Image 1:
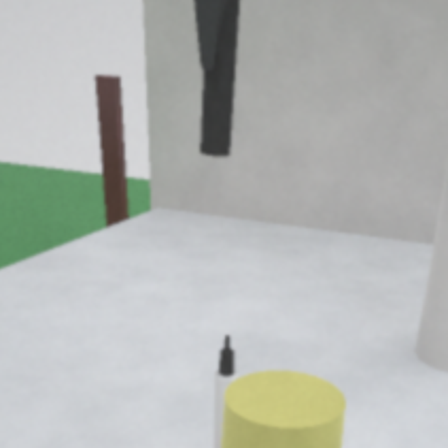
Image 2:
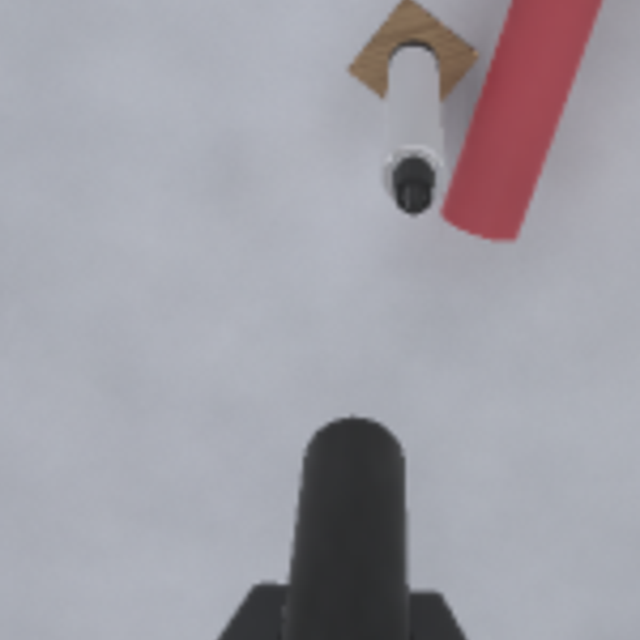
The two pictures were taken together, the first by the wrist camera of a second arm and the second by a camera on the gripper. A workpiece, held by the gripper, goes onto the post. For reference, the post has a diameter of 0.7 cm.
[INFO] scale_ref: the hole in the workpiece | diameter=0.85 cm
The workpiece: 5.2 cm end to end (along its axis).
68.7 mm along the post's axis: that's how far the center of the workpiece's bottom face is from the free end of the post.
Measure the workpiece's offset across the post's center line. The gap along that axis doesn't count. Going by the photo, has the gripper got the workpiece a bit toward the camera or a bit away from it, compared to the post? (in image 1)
A bit away from the camera, 8.1 mm.
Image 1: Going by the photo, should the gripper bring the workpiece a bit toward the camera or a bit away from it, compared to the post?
A bit toward the camera, 8.1 mm.
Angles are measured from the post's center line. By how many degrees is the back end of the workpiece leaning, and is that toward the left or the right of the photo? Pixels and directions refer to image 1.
3°, toward the right.
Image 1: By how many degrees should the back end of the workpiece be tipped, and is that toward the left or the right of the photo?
3°, toward the left.
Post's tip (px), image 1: [227, 335]
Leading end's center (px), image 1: [215, 154]
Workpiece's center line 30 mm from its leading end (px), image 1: [220, 60]
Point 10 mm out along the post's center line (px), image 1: [227, 313]
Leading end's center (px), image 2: [354, 462]
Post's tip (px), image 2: [413, 208]
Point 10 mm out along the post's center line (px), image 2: [413, 229]
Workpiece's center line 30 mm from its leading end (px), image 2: [347, 601]
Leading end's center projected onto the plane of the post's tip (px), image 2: [370, 254]
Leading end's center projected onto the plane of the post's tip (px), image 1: [213, 328]
